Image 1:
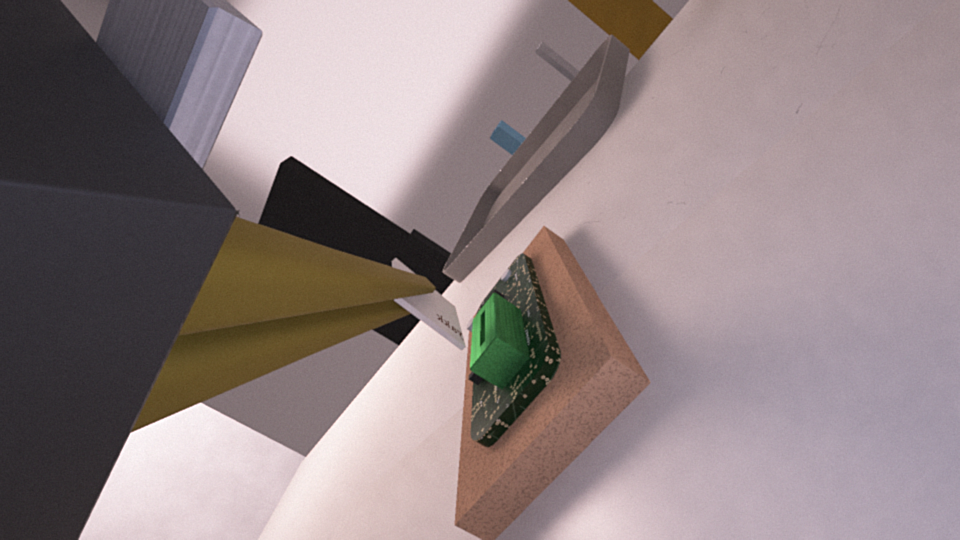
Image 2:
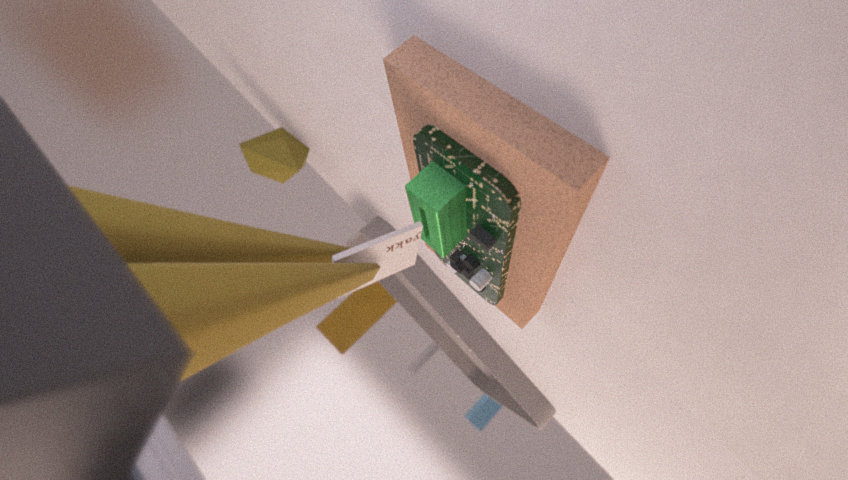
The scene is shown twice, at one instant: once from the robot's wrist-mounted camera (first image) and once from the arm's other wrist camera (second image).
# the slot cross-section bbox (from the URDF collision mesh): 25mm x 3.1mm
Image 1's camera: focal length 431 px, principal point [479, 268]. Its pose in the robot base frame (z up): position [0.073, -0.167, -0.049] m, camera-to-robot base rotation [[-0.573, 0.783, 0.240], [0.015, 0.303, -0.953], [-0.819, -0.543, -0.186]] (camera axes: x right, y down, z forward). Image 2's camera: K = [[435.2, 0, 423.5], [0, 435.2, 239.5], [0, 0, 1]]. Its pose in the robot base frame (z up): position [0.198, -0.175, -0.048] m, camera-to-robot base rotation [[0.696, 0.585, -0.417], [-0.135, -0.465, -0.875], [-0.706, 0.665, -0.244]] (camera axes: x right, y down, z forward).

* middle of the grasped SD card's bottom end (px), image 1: [458, 327]
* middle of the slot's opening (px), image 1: [482, 327]
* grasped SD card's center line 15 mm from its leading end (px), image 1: [430, 305]
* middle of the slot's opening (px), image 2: [425, 225]
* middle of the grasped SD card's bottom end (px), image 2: [417, 243]
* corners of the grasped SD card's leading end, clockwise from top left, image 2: [420, 220], [423, 225], [415, 264], [412, 259]
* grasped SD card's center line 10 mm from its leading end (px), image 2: [393, 254]
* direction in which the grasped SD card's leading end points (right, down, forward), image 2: [0.85, -0.36, 0.39]
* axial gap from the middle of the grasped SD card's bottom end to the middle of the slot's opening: 7.9 mm
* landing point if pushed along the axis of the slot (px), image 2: [432, 229]
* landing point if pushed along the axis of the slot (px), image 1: [476, 338]

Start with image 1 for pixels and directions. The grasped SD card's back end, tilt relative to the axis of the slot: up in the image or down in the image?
up

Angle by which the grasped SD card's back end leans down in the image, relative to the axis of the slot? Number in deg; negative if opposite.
-5

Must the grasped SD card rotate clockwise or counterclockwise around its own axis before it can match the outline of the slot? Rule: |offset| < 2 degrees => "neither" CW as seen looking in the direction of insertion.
neither

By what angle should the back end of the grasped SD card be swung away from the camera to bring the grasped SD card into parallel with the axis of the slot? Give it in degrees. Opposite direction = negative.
+21

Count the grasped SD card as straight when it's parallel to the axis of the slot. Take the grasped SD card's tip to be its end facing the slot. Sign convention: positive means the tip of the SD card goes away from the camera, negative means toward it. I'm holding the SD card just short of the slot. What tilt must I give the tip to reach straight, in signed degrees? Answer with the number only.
-21

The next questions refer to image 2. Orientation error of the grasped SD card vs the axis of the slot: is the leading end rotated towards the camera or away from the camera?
away
